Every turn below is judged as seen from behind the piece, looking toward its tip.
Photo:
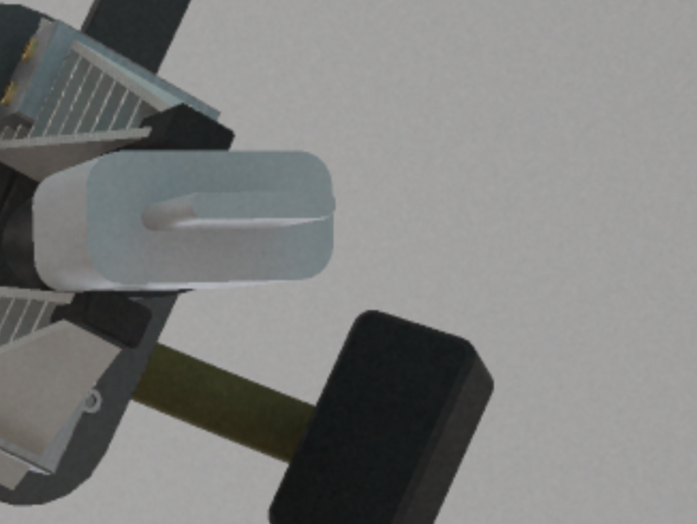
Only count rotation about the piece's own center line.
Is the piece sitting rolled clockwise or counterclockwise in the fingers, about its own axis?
Clockwise
